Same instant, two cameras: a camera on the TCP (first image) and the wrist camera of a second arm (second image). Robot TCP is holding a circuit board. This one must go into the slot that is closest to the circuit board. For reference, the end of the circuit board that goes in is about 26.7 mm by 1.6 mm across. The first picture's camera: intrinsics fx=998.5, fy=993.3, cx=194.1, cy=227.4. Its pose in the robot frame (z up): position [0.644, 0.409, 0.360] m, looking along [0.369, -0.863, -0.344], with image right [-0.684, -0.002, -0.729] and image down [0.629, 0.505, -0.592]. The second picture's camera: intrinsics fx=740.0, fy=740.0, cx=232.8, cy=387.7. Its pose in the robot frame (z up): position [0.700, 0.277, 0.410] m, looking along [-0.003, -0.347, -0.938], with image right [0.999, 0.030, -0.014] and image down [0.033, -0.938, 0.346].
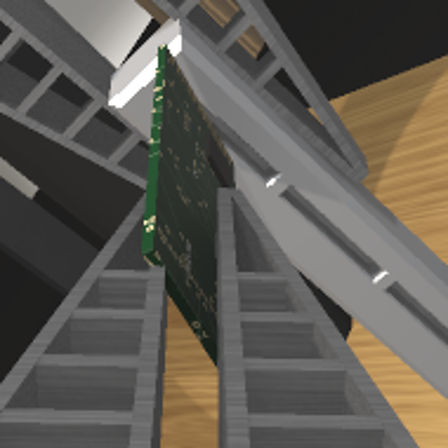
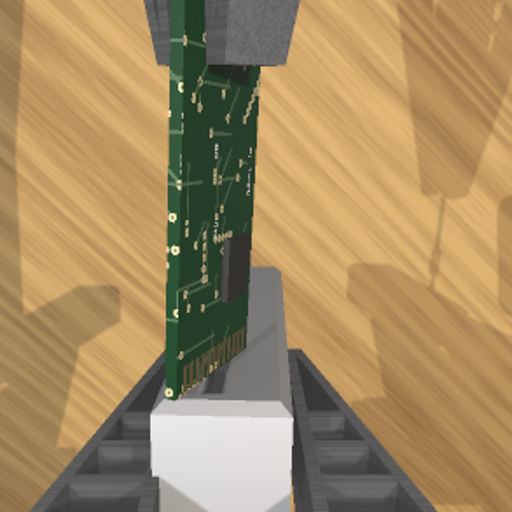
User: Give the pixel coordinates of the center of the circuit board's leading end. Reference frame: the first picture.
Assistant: (197, 106)
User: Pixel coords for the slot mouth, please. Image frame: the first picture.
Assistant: (221, 132)
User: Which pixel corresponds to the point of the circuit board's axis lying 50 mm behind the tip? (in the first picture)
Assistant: (198, 258)
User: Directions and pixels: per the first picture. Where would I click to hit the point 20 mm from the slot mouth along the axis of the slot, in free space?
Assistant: (228, 182)
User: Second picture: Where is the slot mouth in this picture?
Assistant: (218, 362)
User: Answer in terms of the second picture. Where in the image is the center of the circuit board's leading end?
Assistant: (209, 371)
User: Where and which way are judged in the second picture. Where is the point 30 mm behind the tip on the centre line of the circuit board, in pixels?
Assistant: (217, 151)
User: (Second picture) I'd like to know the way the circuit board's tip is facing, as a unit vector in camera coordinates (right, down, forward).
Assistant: [-0.04, 0.94, 0.33]
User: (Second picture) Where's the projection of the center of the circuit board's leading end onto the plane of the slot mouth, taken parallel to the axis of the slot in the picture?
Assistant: (209, 376)
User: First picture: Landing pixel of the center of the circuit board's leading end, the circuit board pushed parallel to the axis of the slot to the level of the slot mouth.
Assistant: (197, 104)
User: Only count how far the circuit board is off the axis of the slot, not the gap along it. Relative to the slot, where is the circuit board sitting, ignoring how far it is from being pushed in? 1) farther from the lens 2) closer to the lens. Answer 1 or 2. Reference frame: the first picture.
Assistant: 2
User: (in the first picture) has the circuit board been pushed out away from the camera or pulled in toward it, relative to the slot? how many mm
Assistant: pulled in toward the camera, 6.0 mm
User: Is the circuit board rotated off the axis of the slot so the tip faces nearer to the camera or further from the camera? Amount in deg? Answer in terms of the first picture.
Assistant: nearer, 1.4 degrees
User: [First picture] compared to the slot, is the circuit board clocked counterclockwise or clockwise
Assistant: clockwise
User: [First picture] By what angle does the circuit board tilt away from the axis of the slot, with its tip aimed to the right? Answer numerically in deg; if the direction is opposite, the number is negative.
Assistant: +1.6
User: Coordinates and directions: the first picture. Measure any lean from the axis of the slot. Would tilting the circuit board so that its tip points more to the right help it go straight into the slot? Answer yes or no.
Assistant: no
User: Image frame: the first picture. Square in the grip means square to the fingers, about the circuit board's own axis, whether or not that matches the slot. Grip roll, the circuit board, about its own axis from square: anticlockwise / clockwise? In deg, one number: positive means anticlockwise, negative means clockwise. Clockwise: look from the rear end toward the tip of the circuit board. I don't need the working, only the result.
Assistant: +28.4
